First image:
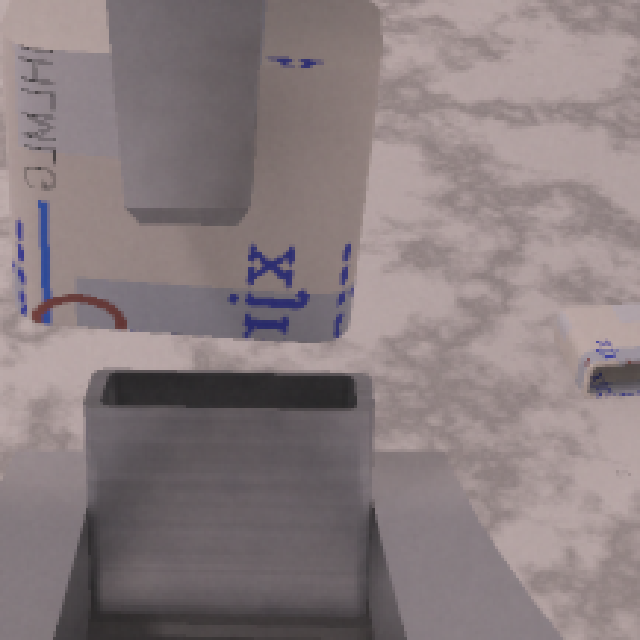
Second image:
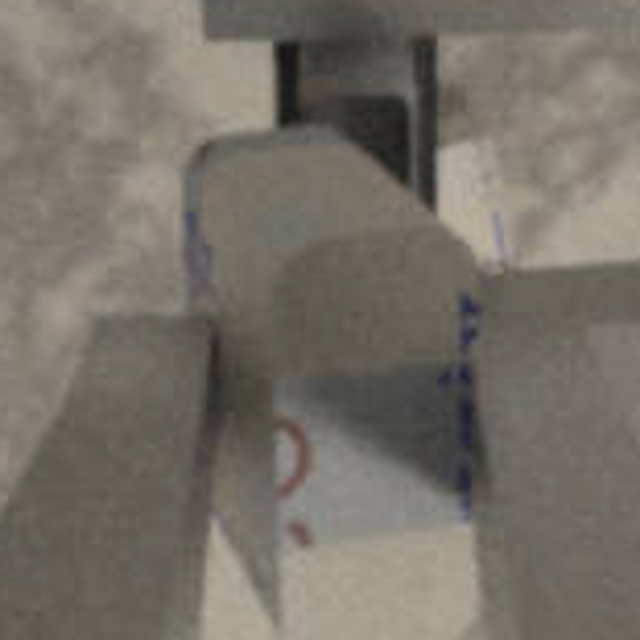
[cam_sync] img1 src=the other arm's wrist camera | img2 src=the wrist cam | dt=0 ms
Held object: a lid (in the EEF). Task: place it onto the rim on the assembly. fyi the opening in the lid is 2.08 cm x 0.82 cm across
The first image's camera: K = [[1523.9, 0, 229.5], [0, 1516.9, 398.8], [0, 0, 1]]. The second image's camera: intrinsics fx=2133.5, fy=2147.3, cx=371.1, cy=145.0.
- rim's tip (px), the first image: [229, 389]
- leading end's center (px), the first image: [184, 291]
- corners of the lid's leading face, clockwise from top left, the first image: [32, 238], [349, 260], [350, 349], [8, 325]
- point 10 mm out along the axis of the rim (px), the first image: [229, 252]
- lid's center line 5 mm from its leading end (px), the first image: [187, 232]
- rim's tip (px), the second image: [359, 230]
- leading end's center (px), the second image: [274, 318]
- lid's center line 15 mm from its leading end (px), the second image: [345, 410]
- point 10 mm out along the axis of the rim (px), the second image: [361, 294]
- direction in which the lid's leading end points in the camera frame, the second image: [-0.30, -0.25, 0.92]
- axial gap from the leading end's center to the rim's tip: 5 mm
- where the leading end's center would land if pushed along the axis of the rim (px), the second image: [276, 282]
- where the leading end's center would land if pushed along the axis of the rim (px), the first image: [185, 361]

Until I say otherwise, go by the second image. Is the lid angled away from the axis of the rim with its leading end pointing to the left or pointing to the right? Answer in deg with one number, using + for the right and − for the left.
-16

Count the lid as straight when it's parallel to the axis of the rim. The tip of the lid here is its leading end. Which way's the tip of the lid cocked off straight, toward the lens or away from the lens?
Away

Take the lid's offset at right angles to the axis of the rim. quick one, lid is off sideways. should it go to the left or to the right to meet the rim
to the right

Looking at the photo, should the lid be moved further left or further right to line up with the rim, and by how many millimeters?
Further right, 5 mm

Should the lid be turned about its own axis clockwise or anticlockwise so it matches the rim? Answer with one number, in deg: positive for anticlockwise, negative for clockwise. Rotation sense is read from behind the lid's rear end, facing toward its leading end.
0

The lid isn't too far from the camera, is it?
Yes, it is.

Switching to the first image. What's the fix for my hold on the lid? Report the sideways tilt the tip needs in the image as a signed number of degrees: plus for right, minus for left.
3°
